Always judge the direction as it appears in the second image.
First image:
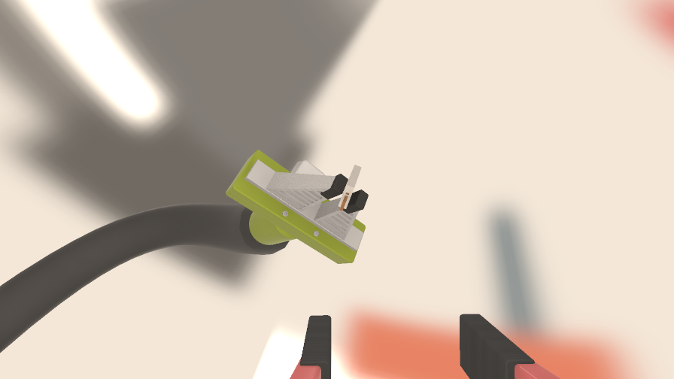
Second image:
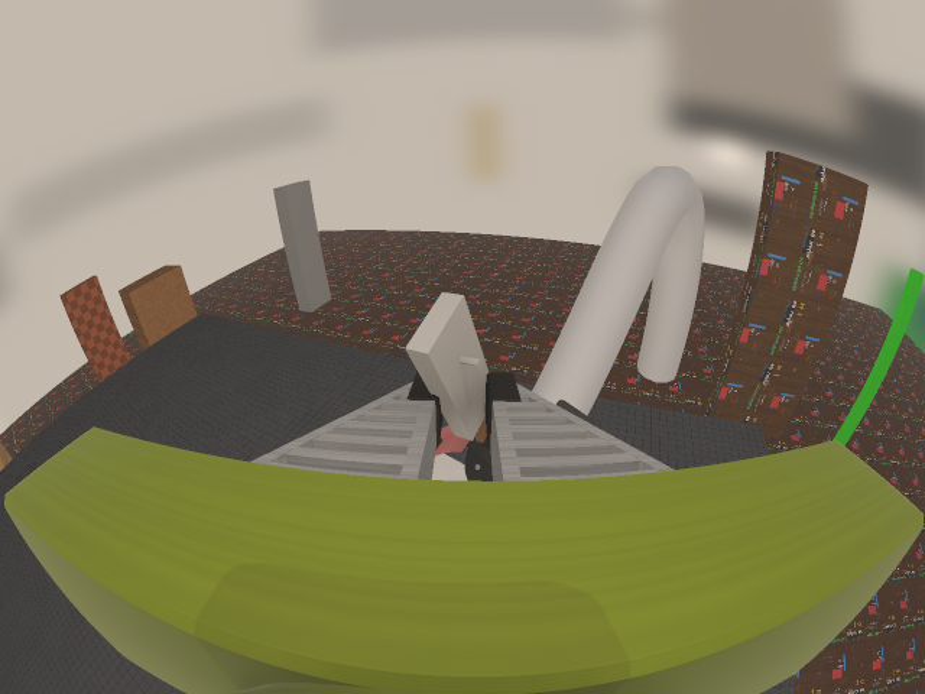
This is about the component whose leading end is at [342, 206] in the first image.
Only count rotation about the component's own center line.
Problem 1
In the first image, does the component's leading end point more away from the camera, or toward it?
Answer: Toward
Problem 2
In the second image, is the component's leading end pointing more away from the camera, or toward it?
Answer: Away
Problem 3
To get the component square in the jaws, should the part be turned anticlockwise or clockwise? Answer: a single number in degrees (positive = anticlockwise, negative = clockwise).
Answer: 24.0
